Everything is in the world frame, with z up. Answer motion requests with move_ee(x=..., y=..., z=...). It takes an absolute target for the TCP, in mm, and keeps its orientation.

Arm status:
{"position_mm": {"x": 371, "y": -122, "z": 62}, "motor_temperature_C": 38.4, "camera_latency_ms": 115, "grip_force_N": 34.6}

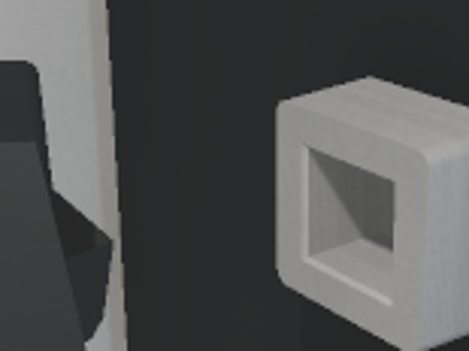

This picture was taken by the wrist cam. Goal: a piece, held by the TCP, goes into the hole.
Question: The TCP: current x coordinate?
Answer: 371 mm
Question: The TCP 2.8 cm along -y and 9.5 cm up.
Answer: move_ee(x=371, y=-150, z=157)
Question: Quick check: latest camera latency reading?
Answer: 115 ms
